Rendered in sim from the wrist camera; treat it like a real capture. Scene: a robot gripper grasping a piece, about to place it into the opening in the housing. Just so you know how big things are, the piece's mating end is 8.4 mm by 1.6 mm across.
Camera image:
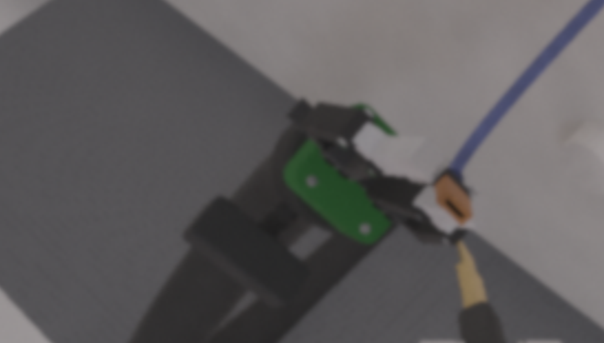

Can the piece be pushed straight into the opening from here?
Not yet. Tilt the piece's rear end 4 deg to the left and 9 deg nearer to the camera, pivoting on its tip. Turn it 14 deg anticlockwise, as seen from its rear end. Shift the piece 1.6 mm to the left and 8.5 mm nearer to the camera. Then slide it straight in.
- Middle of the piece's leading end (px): (464, 250)
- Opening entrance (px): (454, 209)
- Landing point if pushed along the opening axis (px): (462, 233)
